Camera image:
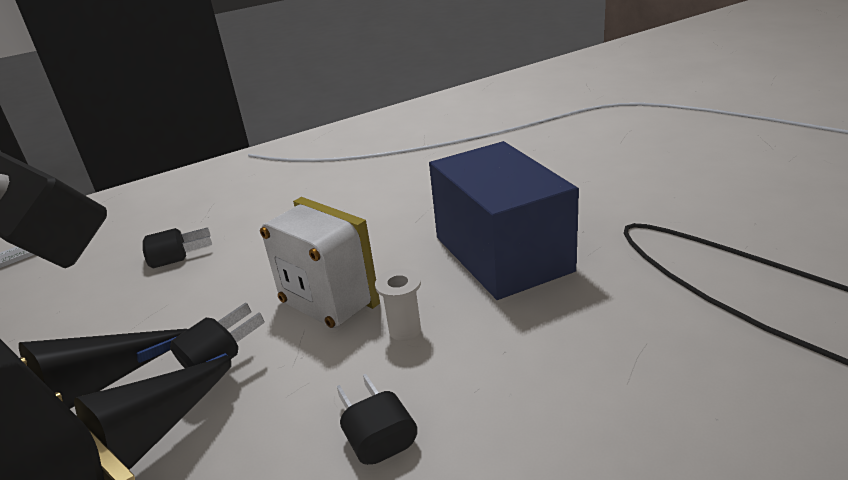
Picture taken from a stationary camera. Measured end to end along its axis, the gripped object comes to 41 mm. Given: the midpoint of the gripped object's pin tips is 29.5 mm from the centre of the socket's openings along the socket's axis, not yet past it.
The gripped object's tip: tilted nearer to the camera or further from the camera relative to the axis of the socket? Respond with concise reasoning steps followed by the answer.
Tip at [255, 312]
30 mm back along its center line: [202, 348]
If it were straight, that would be at [203, 345]
The difference has a component of 3.1 px further from the camera
At about 0.67 px/mm, that's 3.1 / 0.67 = 4.6 mm
Its back end leans asin(4.6 / 30) = 9° that way, so its tip points nearer to the camera
So: nearer

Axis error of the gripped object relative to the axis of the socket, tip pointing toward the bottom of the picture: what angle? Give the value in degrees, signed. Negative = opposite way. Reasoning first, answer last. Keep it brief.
Tip at [255, 312]
30 mm back along its center line: [202, 348]
If it were straight, that would be at [203, 345]
The difference has a component of 2.3 px toward the bottom of the picture
At about 2.13 px/mm, that's 2.3 / 2.13 = 1.1 mm
Its back end leans asin(1.1 / 30) = 2° that way, so its tip points toward the top of the picture
So: -2

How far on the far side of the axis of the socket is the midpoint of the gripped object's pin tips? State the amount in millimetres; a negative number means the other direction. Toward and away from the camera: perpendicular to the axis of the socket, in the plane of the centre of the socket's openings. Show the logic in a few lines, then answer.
Tip at [255, 312], socket at [293, 279]
Gap along the axis ≈ 29.5 mm
Pushed straight in, it lands at [301, 282]
Its miss has a component of 4.4 px nearer to the camera
Scale that way ≈ 0.86 px/mm
Offset = 4.4 / 0.86 = 5.1 mm
So: -5.1

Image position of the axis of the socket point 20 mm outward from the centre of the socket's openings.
[263, 298]
